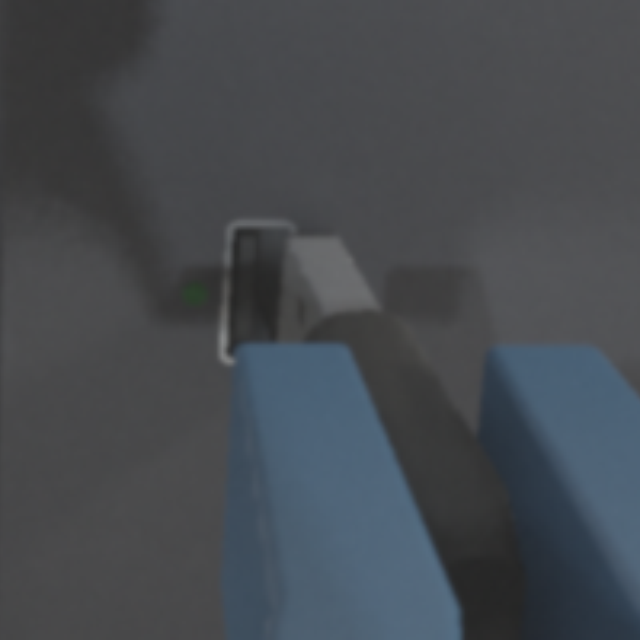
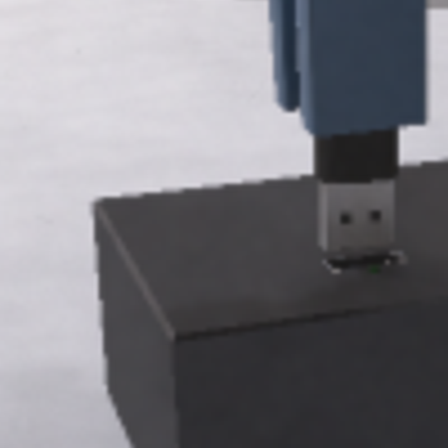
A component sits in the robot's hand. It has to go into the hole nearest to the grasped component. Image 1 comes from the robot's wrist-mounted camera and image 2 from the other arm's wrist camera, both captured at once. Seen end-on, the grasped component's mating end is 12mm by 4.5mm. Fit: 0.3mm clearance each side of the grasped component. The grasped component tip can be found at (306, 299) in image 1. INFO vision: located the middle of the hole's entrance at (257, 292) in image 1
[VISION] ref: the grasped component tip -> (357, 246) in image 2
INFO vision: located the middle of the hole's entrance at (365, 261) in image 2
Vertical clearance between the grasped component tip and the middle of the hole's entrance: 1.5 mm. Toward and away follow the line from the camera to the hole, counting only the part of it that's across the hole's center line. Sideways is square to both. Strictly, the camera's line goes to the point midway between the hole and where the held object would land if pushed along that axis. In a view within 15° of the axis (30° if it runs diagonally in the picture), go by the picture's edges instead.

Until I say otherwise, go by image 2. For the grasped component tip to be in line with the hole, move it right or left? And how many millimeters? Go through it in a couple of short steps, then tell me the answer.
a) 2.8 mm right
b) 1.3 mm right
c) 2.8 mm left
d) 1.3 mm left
Tip at (357, 246), hole at (365, 261)
Gap along the axis ≈ 1.5 mm
Pushed straight in, it lands at (357, 254)
Its miss has a component of 7.5 px left
Scale that way ≈ 5.85 px/mm
Offset = 7.5 / 5.85 = 1.3 mm
Answer: b
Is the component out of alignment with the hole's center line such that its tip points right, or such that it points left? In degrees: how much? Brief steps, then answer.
Tip at (357, 246)
10 mm back along its center line: (356, 189)
If it were straight, that would be at (355, 190)
The difference has a component of 1.5 px right
At about 5.88 px/mm, that's 1.5 / 5.88 = 0.3 mm
Its tail end leans asin(0.3 / 10) = 2° that way, so its tip points left
Answer: 2° left
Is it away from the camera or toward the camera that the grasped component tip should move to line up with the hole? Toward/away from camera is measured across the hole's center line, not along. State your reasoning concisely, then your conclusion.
Image 2: tip at (357, 246), hole at (365, 261)
Image 1: tip at (306, 299), hole at (257, 292)
Let g be the gap along the axis, d the offset away from image 2's camera, and s the offset to the right in image 2
s ≈ -1.3 mm
In image 2 it looks 2.6 mm out along the axis: 0.95 g + 0.33 d = 2.6
In image 1 it looks 3.6 mm across the axis (right is positive): 0.79 d - 0.61 s = 3.6
Solving: g = 1.5 mm, d = 3.6 mm
Answer: Toward
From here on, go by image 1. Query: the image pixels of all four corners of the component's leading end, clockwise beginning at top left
(284, 236), (338, 234), (326, 360), (274, 362)
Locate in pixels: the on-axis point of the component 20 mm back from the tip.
(385, 452)
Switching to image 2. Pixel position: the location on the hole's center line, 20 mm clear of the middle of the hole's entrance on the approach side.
(361, 148)
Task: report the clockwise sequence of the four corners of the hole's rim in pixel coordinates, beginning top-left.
(325, 261), (395, 252), (404, 260), (333, 270)
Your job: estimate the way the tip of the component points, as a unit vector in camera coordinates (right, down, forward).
[-0.02, 0.98, 0.20]
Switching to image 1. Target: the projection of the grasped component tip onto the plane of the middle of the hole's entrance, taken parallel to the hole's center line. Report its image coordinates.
(302, 290)
